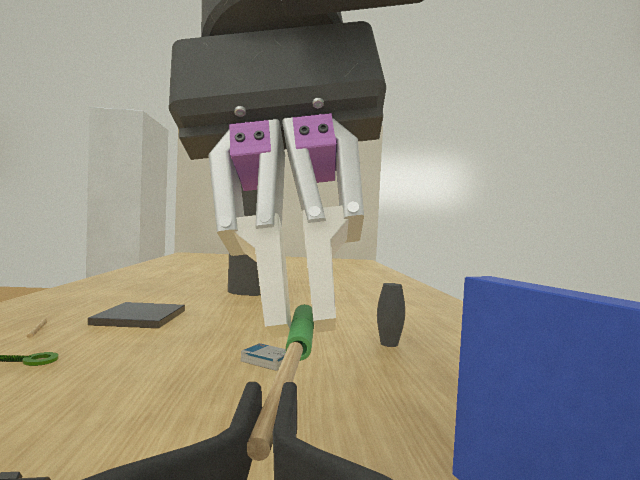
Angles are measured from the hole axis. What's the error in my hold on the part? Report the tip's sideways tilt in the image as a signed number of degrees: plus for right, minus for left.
4°

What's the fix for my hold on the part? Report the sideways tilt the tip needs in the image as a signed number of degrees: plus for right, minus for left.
-4°

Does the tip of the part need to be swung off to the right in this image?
No.

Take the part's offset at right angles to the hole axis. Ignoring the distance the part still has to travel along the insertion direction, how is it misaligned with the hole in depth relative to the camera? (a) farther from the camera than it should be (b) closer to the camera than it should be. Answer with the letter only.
b

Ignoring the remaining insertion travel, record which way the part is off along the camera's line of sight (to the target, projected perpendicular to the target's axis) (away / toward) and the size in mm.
Toward, 1.5 mm

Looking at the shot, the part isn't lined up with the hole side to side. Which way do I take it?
Right

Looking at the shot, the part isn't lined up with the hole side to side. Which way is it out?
Left

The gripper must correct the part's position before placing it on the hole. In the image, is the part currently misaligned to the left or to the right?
To the left

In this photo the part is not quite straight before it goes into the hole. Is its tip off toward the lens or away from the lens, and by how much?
Away from the lens, 4°

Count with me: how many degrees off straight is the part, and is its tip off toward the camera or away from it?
4 degrees, away from the camera.
